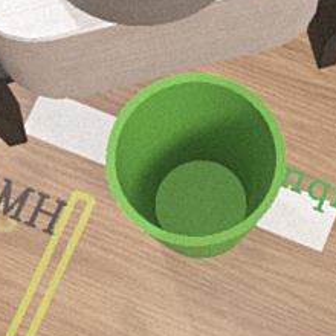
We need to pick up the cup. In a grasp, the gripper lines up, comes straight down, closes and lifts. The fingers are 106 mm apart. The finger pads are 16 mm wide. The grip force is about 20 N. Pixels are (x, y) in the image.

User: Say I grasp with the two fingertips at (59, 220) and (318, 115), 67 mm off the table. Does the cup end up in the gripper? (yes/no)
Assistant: yes
